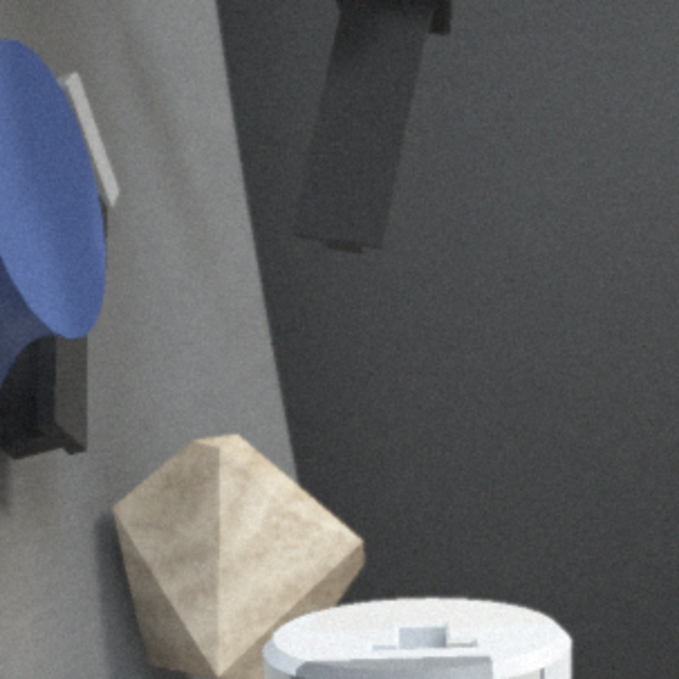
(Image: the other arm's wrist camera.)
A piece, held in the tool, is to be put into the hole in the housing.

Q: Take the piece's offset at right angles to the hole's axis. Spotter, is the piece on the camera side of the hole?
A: No
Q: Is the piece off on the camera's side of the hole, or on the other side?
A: the other side
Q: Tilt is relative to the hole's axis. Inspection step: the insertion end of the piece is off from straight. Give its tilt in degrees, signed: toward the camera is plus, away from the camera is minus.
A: -4°
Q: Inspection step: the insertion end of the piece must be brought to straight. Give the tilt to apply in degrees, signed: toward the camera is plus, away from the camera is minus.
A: 4°
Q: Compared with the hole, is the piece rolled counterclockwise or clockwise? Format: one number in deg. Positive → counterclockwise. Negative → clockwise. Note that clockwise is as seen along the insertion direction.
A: -1
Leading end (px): (342, 246)
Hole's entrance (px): (421, 634)
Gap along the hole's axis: 64.8 mm
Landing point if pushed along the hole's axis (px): (355, 610)
